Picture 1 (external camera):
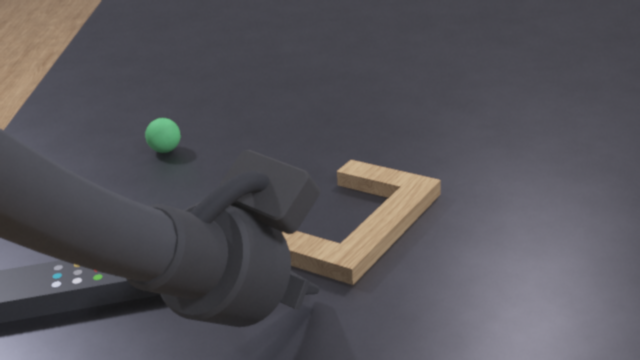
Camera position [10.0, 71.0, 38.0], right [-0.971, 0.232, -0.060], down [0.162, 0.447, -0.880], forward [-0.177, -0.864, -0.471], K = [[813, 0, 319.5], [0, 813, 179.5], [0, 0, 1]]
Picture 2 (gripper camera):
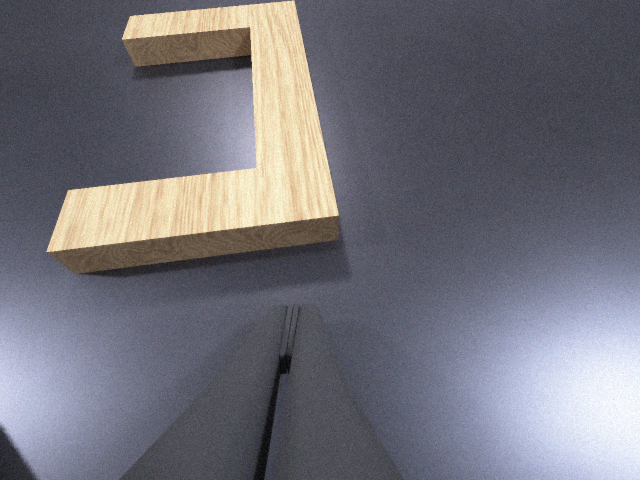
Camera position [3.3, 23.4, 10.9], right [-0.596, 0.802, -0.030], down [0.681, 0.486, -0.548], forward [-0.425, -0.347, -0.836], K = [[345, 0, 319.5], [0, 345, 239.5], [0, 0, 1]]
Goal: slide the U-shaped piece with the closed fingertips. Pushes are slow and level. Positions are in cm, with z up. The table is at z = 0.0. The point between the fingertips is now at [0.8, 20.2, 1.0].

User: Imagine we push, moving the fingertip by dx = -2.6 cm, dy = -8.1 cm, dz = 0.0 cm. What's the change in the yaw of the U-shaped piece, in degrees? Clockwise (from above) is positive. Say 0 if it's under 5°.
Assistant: 14
